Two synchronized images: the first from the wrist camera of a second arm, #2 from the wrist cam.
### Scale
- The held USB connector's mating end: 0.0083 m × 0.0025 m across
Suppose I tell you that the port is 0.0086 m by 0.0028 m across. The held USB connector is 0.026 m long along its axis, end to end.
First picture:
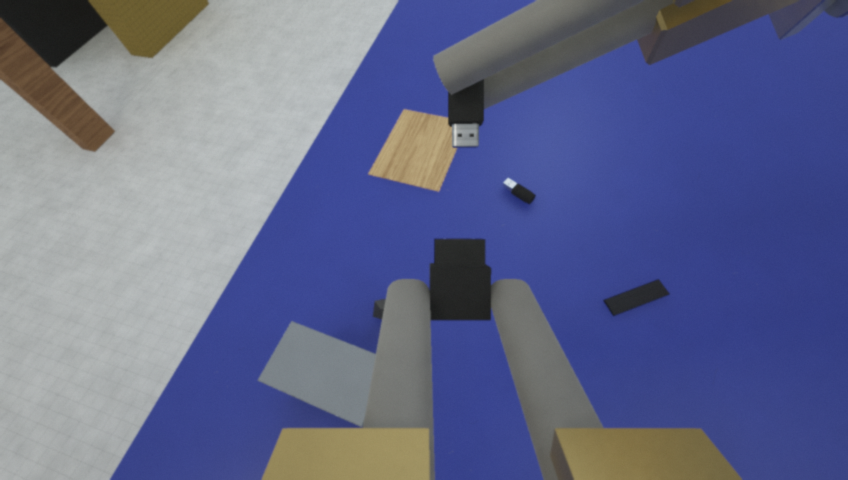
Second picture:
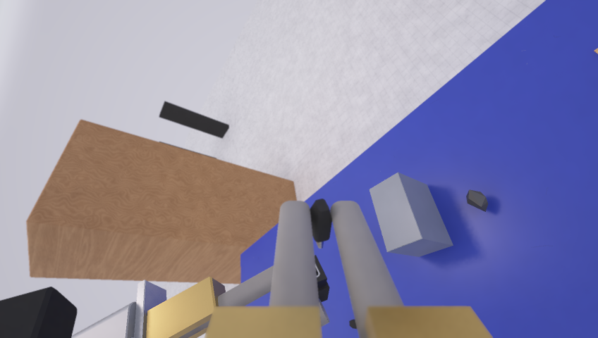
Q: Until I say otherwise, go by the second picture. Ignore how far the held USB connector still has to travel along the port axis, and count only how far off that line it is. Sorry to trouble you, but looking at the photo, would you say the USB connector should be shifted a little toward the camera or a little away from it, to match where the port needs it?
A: away
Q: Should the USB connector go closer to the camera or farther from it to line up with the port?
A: Farther
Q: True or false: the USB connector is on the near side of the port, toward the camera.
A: True
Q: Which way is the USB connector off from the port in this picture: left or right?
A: right
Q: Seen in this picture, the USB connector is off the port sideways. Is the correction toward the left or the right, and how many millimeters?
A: Toward the left, 1 mm
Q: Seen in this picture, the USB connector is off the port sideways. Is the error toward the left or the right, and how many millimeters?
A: Toward the right, 1 mm
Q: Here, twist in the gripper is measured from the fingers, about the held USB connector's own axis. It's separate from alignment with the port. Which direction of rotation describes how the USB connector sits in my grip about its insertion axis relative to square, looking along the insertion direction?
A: Counterclockwise
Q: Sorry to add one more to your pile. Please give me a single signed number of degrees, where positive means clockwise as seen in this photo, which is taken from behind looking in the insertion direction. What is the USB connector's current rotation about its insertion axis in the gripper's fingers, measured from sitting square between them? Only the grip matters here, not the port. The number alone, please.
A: -17
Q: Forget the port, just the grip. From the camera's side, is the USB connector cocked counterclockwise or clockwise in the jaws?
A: counterclockwise
